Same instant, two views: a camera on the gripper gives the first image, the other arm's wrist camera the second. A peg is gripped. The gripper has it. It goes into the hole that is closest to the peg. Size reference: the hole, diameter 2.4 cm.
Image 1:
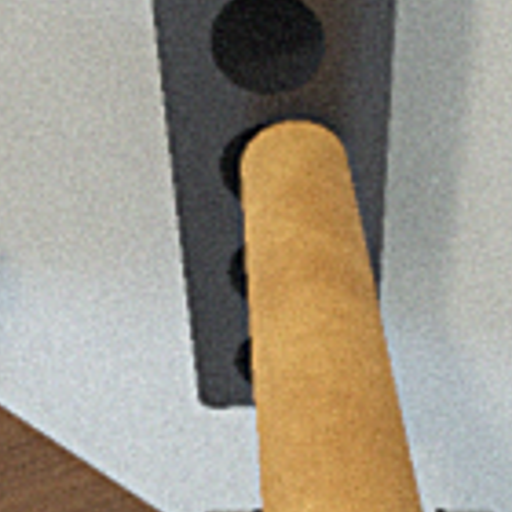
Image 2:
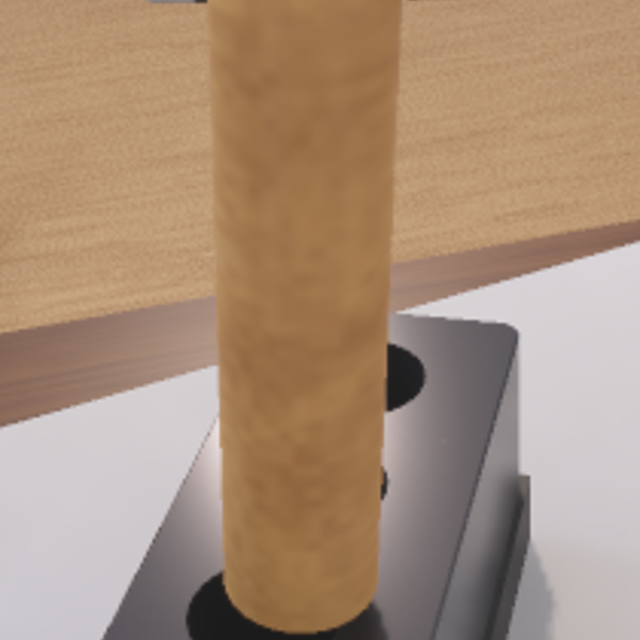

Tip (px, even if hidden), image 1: (294, 162)
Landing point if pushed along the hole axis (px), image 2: (302, 600)
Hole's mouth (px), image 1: (272, 168)
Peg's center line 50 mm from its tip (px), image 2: (302, 316)
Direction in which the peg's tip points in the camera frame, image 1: [-0.13, -0.62, 0.78]

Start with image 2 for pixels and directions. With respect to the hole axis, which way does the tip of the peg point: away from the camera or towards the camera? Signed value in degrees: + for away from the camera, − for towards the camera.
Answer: 1
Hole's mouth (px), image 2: (264, 612)

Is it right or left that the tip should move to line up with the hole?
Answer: Left

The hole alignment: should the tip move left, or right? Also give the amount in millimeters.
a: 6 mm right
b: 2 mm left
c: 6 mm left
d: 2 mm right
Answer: c
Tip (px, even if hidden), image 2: (300, 586)
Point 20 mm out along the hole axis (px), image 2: (252, 512)

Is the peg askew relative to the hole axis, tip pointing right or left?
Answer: Left

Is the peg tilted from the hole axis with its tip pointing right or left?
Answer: Left

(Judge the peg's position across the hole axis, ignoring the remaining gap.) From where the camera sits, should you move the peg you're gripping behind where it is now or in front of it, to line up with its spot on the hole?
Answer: In front
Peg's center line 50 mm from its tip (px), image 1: (314, 313)
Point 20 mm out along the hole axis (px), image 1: (270, 221)
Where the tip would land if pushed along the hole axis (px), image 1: (294, 155)
